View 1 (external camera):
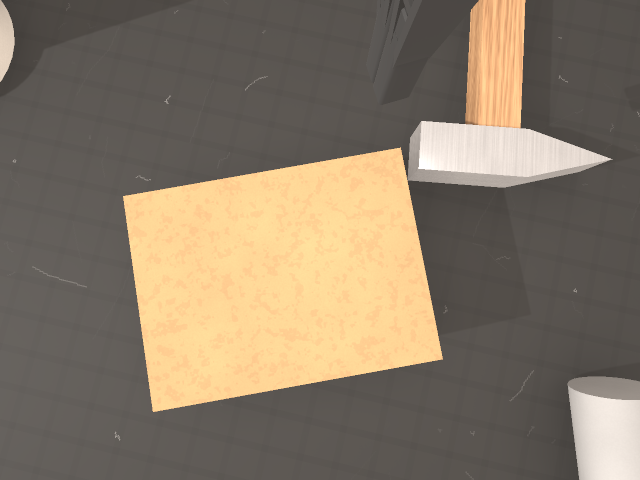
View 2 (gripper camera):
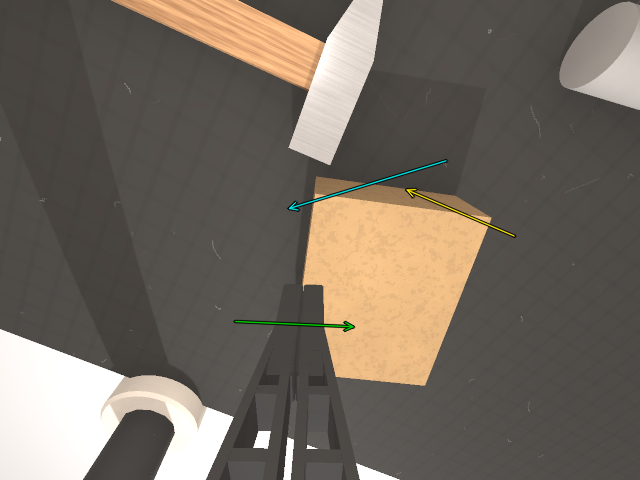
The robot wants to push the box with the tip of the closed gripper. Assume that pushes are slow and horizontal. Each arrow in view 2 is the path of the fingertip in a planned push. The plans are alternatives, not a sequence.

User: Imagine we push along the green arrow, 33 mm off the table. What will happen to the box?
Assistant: It slides, and turns counterclockwise by about 20° (seen from above).

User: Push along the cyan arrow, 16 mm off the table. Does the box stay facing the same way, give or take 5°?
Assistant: No.
